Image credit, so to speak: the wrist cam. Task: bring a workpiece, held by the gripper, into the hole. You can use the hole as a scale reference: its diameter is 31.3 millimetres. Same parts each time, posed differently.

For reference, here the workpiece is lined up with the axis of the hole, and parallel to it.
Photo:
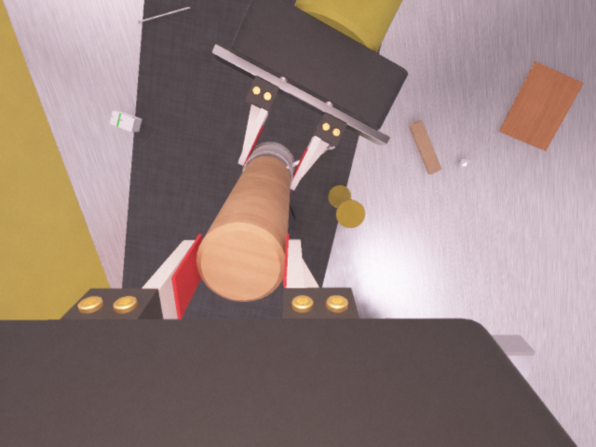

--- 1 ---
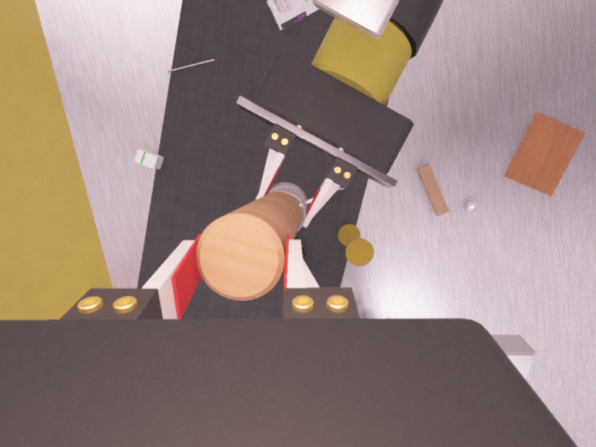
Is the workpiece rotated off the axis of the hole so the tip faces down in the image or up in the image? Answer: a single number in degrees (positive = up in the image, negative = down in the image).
-7

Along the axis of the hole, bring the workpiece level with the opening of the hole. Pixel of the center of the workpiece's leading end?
[280, 209]

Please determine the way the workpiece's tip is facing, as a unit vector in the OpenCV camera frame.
[0.06, -0.16, 0.99]
